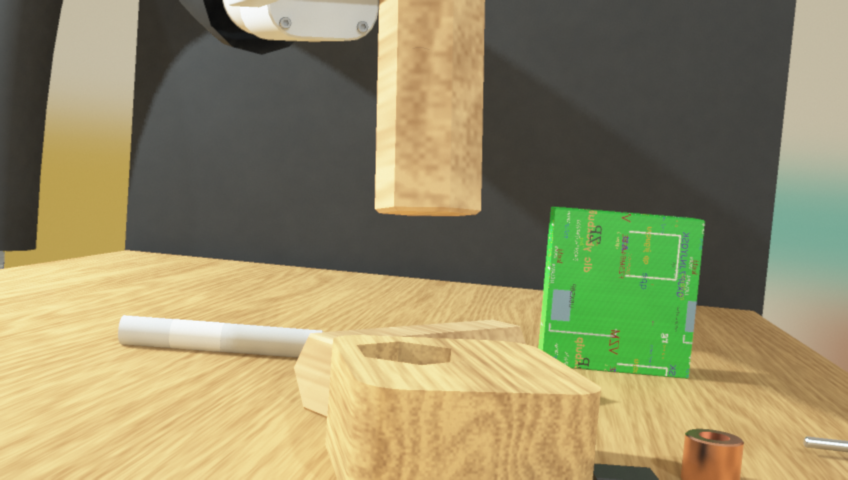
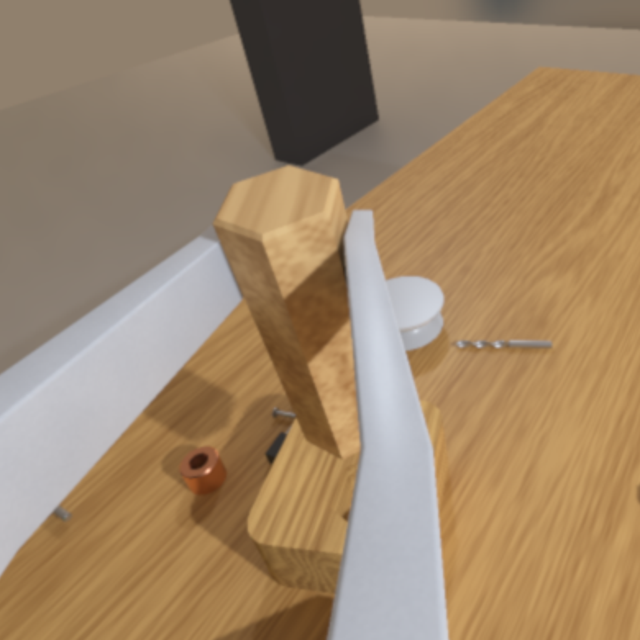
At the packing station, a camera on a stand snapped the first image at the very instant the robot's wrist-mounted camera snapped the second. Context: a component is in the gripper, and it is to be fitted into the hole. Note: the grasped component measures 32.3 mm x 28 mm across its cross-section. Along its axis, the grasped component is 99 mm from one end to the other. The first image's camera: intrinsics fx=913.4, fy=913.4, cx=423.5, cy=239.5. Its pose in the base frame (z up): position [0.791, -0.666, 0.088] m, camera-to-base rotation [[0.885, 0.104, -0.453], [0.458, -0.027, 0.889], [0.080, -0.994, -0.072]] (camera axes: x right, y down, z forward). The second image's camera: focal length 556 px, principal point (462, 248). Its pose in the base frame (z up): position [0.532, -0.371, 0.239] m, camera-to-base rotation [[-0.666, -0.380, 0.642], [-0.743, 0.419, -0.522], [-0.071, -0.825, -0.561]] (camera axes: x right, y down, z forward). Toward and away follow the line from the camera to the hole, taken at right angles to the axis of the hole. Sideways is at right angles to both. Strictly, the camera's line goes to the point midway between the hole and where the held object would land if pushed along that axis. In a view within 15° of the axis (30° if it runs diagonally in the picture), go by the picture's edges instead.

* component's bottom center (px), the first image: (427, 213)
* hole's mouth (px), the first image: (409, 352)
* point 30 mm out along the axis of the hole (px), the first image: (417, 255)
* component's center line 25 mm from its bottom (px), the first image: (429, 131)
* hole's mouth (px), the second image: (372, 490)
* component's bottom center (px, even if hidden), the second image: (349, 420)
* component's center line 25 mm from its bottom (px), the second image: (335, 378)
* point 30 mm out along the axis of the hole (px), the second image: (359, 444)
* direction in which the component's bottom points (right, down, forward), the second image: [0.05, 0.76, 0.65]
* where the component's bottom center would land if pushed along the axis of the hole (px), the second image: (368, 488)
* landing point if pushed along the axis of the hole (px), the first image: (416, 353)
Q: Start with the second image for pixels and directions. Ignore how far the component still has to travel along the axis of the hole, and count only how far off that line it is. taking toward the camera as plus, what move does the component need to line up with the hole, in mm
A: +1.4 mm
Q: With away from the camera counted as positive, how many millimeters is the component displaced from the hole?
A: 1.4 mm
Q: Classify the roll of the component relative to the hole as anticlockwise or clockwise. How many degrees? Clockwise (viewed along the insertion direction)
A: anticlockwise, 10 degrees
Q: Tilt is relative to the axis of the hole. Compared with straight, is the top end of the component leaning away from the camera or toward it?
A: Toward
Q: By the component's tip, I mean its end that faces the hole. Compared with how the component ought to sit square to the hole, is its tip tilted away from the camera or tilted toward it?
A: Away from the camera
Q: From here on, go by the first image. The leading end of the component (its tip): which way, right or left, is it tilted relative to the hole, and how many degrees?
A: Right, 3°
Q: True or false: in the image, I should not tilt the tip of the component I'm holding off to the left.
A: False
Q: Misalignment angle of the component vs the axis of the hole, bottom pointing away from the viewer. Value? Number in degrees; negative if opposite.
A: -5
